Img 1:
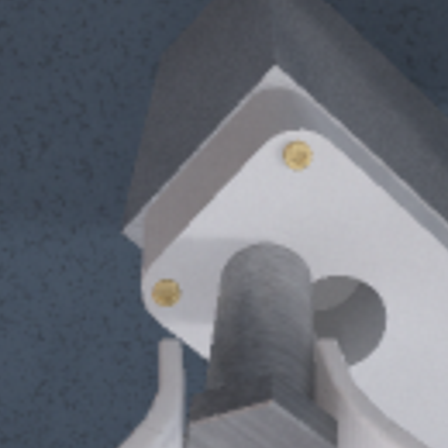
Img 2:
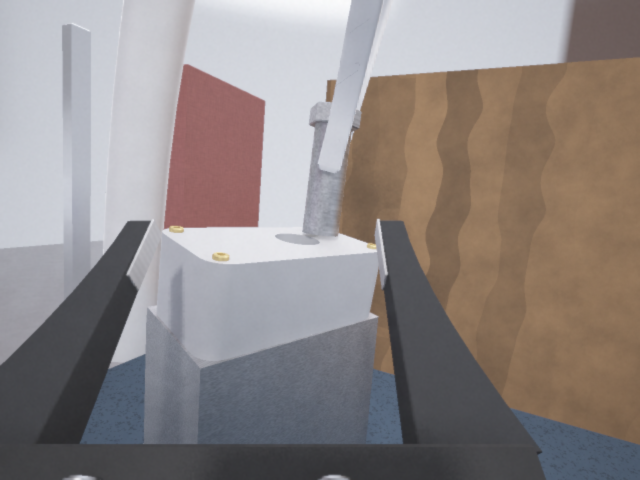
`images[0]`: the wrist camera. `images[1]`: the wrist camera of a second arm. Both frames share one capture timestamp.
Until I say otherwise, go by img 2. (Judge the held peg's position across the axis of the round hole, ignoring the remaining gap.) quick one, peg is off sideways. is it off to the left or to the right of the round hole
to the right

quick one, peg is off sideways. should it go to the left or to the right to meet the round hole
to the left

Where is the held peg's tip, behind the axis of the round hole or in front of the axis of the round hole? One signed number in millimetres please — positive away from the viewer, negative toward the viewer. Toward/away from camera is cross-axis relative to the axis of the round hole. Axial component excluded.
12

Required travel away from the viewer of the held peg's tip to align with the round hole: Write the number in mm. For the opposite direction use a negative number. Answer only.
-12

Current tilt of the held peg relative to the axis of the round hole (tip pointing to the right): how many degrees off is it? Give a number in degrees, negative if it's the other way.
2

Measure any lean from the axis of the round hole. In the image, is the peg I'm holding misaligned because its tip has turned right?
Yes

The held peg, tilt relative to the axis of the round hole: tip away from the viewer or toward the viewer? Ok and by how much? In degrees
7° toward

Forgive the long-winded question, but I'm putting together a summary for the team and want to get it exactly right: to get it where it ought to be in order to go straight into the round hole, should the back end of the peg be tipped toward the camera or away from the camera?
Toward

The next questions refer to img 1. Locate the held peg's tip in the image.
(266, 285)

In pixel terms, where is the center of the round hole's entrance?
(335, 323)

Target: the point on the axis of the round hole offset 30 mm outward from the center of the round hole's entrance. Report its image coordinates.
(363, 405)

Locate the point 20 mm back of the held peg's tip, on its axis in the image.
(263, 340)

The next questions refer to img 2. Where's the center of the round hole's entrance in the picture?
(297, 239)

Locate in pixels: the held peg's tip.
(320, 234)

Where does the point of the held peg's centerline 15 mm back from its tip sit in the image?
(324, 201)

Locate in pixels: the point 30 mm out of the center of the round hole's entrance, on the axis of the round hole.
(308, 168)

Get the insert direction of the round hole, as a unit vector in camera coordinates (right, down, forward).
[-0.16, 0.97, 0.20]

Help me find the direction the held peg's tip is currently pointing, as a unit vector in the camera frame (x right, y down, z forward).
[-0.12, 0.99, 0.08]

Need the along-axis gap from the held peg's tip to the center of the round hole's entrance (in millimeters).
1

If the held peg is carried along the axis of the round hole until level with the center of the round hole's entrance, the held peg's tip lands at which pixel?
(319, 236)

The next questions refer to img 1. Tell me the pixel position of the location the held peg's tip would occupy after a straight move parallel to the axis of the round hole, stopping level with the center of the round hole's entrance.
(265, 282)

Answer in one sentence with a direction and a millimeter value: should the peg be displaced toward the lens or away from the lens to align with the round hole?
It should be displaced 12 mm away from the lens.
